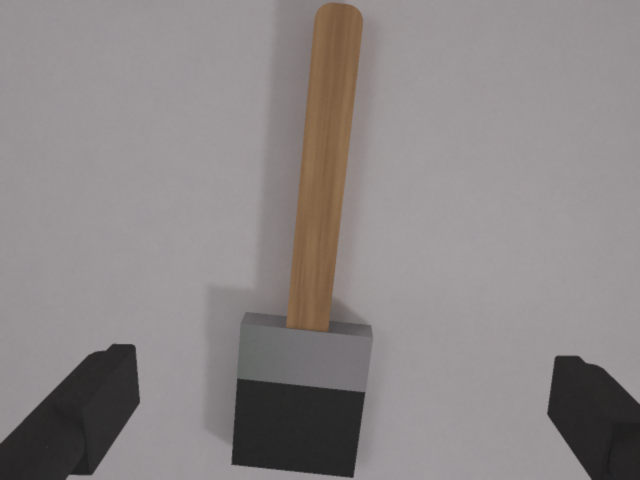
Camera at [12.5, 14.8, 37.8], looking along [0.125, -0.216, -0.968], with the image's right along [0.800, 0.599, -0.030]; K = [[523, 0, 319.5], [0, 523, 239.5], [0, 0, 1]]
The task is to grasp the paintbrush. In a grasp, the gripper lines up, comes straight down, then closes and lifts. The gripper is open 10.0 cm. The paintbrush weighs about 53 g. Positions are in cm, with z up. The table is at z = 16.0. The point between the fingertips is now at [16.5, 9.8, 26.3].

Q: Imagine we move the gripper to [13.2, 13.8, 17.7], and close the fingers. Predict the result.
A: The fingers miss it, and close on air.

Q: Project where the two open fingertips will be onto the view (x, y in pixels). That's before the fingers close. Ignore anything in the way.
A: [203, 139] and [467, 143]

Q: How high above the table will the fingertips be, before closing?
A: 1.7 cm

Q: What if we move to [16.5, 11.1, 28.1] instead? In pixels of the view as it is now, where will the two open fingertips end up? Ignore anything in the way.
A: [139, 372] and [630, 385]

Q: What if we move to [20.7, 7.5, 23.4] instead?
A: [244, 452] and [561, 462]

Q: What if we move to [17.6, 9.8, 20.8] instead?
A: [222, 312] and [509, 319]
